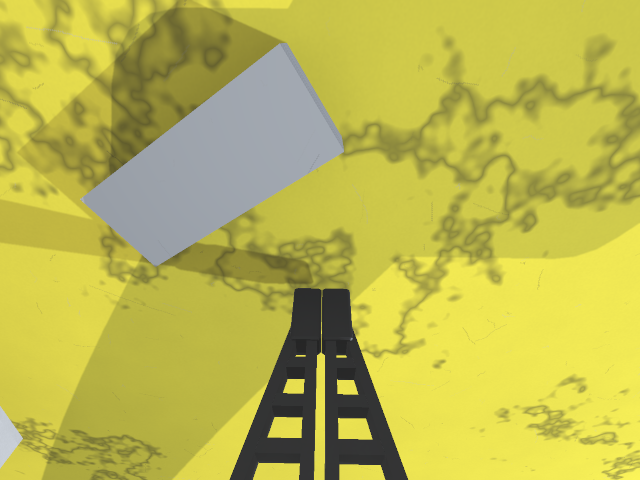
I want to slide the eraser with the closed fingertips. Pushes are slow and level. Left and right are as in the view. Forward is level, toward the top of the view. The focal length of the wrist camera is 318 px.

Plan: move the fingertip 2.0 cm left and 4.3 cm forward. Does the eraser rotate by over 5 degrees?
Yes.
